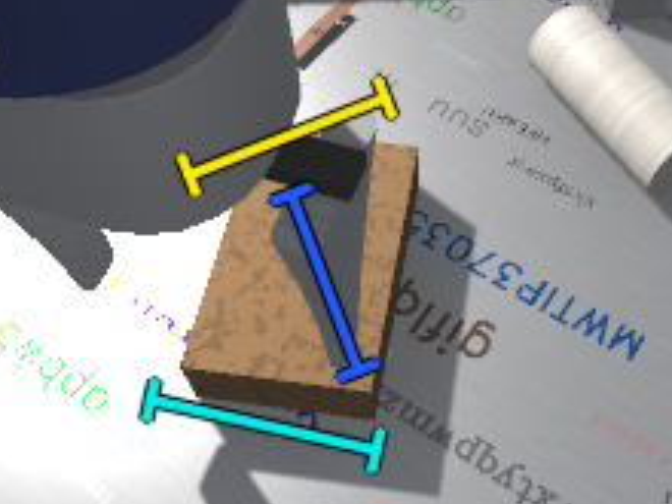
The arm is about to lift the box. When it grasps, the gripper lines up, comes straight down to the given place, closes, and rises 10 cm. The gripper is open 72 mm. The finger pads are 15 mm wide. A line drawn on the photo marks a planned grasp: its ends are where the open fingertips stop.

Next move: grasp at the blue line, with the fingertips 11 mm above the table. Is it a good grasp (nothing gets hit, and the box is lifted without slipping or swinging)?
No
